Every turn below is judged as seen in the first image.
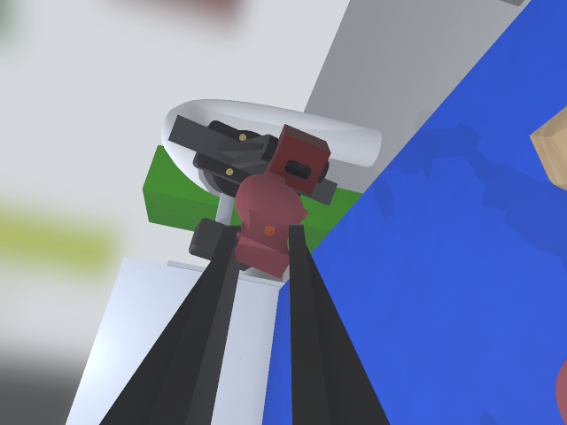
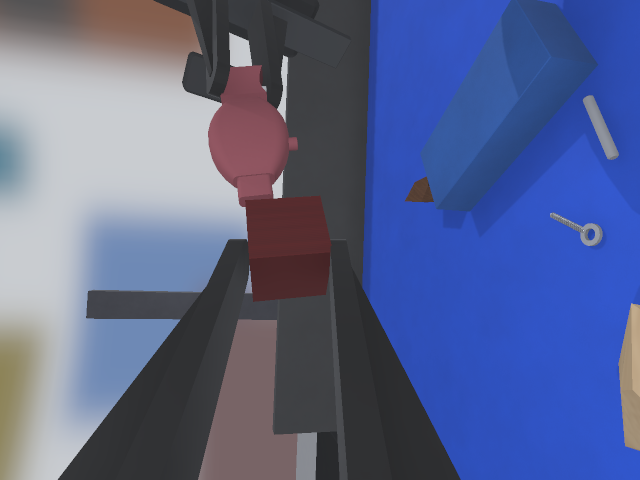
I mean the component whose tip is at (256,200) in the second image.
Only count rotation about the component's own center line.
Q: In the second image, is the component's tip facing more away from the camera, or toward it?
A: toward
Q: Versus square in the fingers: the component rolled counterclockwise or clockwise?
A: clockwise
